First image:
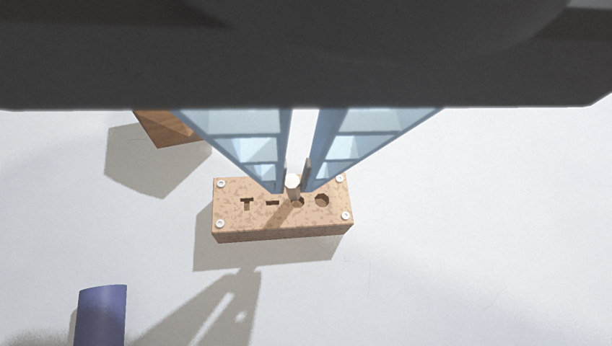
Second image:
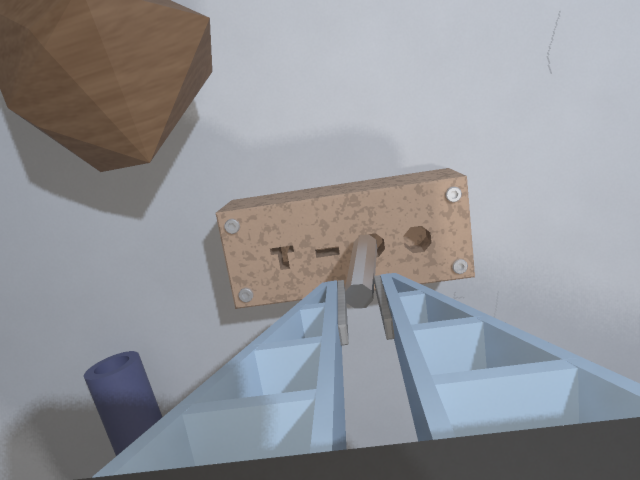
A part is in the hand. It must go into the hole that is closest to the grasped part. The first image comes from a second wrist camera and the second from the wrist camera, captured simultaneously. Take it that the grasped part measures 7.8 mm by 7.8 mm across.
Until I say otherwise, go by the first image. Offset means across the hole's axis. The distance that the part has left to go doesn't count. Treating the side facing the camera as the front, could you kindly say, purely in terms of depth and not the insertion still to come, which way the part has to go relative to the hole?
Toward the front
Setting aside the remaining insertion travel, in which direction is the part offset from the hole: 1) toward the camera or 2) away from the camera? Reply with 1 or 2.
2
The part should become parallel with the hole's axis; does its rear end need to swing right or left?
right
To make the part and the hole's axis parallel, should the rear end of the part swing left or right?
right
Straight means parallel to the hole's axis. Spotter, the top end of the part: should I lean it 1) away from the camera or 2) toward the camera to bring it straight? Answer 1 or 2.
1
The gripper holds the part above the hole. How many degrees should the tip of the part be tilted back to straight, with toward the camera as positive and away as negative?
+11°
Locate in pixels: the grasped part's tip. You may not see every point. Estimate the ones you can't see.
(294,195)
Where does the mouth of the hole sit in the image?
(297,201)
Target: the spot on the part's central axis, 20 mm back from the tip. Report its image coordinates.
(292,187)
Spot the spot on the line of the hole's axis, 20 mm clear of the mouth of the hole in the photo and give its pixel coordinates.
(300,190)
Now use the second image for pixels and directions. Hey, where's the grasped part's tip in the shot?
(365,245)
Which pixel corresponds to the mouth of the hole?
(372,245)
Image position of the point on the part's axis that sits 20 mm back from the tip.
(362,271)
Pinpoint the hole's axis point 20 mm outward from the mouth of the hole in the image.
(376,261)
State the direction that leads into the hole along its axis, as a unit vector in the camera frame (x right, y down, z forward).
[0.03, -0.24, 0.97]
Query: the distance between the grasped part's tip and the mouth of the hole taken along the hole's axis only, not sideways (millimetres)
6.2 mm
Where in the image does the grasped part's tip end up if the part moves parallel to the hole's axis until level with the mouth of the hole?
(364,240)
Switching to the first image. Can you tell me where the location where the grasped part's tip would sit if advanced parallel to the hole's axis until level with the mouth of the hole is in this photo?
(293,198)
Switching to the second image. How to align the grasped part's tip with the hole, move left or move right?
right
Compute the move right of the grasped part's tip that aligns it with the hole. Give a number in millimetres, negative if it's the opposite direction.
+2.8
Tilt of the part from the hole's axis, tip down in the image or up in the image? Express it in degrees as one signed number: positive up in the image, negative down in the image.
+10
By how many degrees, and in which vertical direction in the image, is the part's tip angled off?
10° up
